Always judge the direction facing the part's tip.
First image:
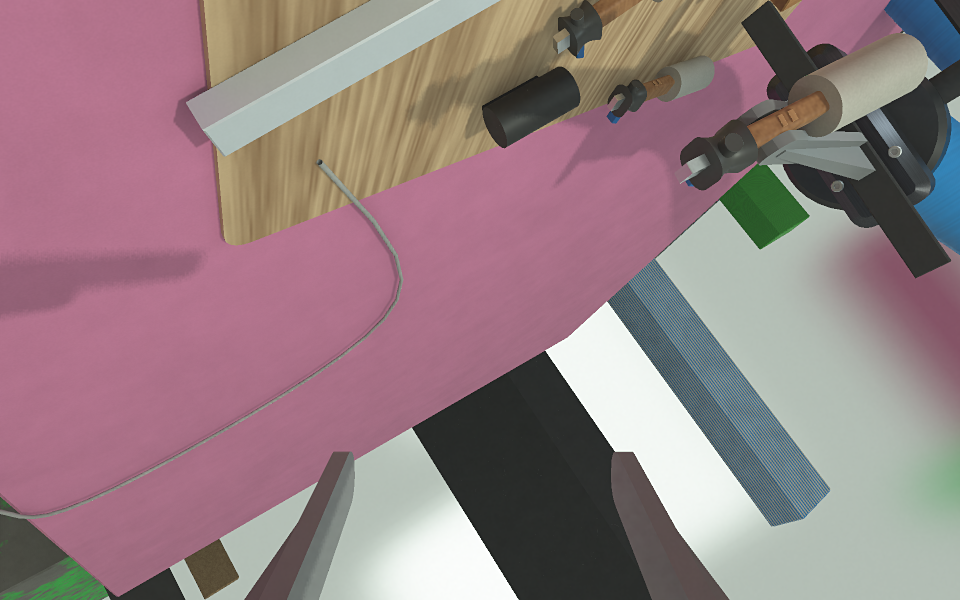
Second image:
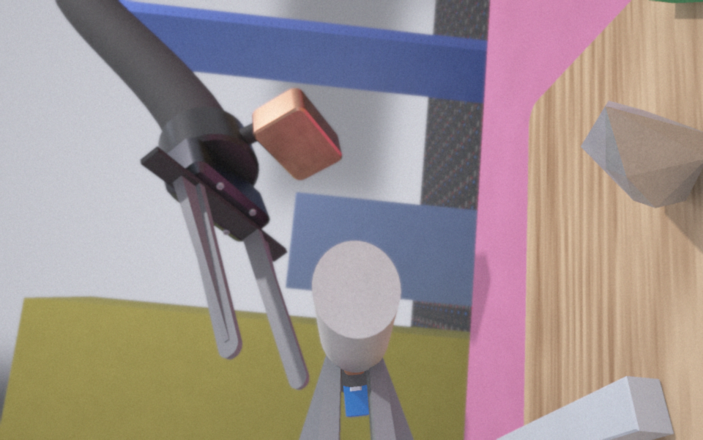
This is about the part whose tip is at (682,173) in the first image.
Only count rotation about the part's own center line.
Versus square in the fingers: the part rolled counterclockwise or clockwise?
Clockwise
